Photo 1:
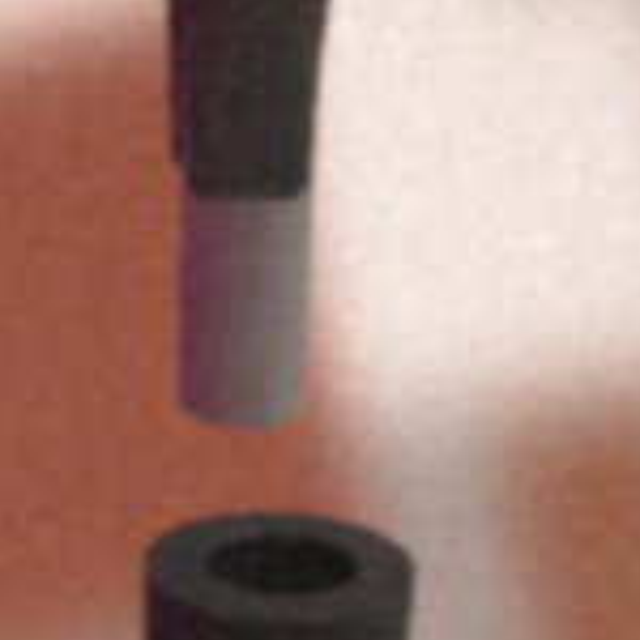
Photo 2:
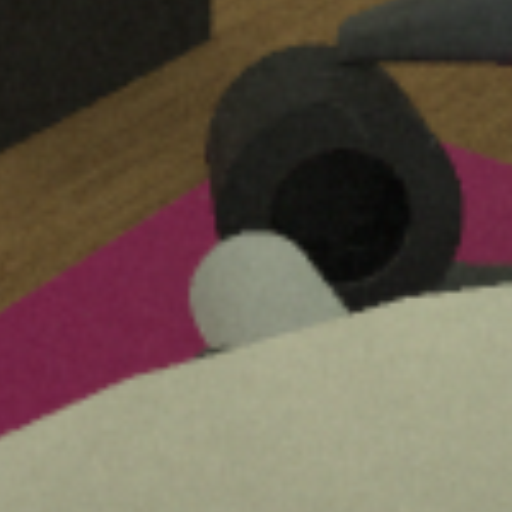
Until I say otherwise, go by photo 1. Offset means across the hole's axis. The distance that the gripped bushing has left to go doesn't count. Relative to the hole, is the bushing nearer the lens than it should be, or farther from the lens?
Farther
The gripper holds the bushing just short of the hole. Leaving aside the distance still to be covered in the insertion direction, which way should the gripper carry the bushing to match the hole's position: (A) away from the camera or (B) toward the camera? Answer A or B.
B
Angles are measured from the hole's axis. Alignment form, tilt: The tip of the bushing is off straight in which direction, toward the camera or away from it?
The tip is off straight by 8.5° away from the camera.
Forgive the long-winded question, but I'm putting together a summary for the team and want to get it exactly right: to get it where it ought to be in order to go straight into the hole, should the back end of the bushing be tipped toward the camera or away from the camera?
Away
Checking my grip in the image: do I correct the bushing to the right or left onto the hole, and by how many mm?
Right, 3 mm
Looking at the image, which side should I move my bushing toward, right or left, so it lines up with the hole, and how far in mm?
Right, 3 mm
